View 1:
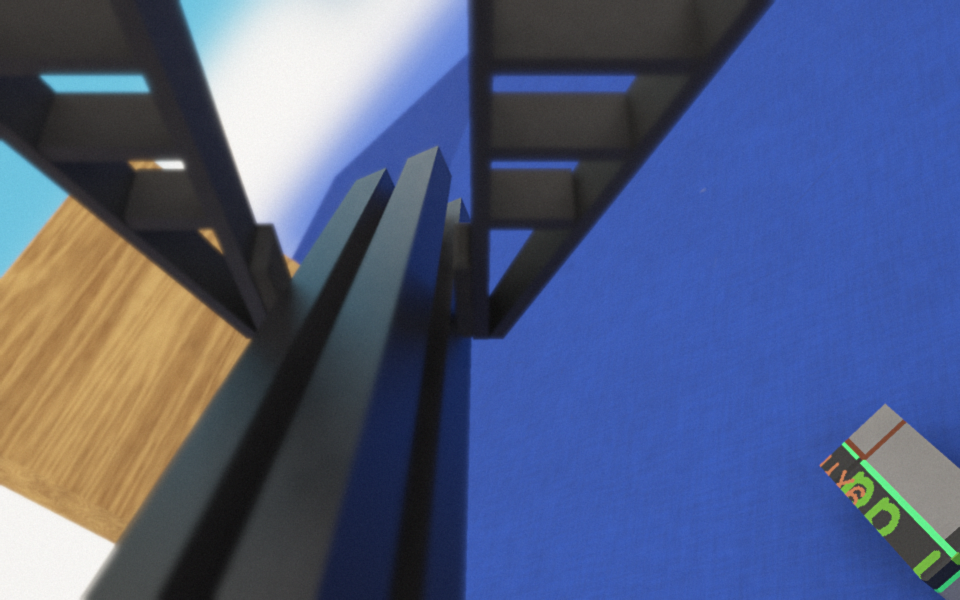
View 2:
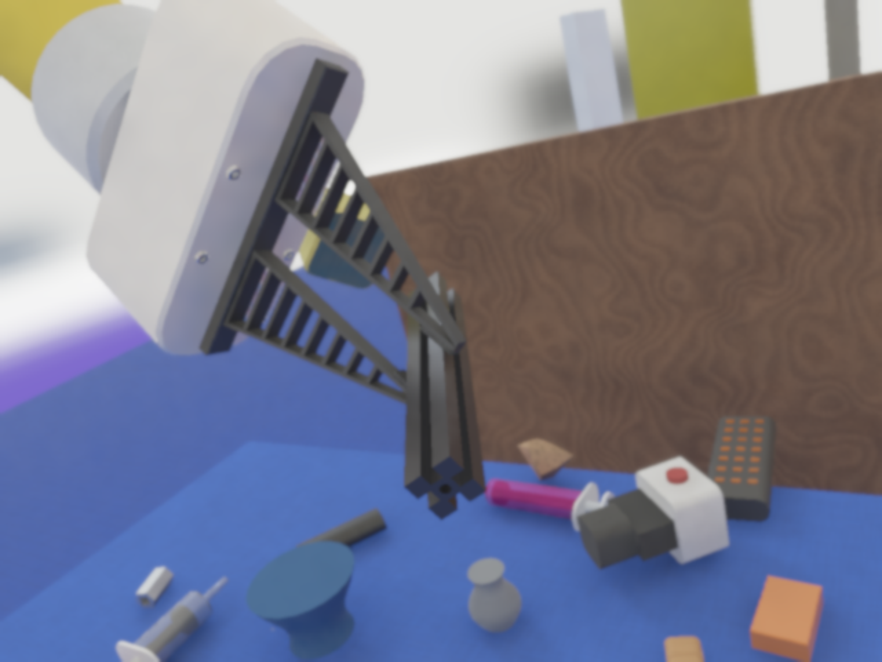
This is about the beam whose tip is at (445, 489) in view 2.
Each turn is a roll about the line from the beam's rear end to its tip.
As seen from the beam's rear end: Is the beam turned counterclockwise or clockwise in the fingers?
counterclockwise

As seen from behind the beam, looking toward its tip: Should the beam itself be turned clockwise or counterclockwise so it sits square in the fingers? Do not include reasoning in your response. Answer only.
clockwise
